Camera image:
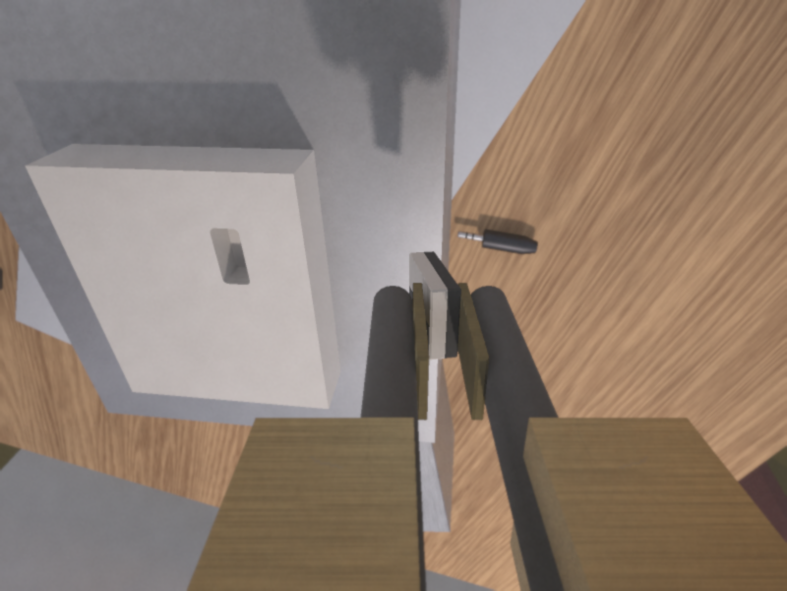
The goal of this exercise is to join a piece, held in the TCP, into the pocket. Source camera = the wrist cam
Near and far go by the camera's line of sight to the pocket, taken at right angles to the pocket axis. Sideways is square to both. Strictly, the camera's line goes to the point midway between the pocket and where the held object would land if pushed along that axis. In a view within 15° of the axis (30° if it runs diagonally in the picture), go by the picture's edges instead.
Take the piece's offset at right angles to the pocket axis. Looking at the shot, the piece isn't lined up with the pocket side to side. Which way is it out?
Right
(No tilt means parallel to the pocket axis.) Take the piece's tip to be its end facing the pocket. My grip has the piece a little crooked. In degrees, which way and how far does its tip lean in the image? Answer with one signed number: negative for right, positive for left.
11°
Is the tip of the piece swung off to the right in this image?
No.
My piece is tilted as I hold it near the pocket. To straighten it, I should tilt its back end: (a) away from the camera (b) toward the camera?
a
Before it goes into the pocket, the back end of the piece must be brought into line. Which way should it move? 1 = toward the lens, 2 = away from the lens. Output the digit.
2
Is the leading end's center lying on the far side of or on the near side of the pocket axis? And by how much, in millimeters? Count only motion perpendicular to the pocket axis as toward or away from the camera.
near side, 28.7 mm
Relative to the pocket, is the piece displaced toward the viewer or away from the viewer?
Toward the viewer
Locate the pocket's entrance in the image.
[230, 257]
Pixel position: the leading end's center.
[421, 282]
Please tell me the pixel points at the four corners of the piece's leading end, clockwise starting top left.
[410, 253], [433, 252], [431, 309], [410, 311]
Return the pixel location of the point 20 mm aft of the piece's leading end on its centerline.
[442, 320]
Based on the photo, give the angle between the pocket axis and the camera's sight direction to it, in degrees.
40 deg
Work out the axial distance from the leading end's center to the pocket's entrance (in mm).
12.2 mm
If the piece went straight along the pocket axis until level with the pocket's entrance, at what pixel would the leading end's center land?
[425, 256]
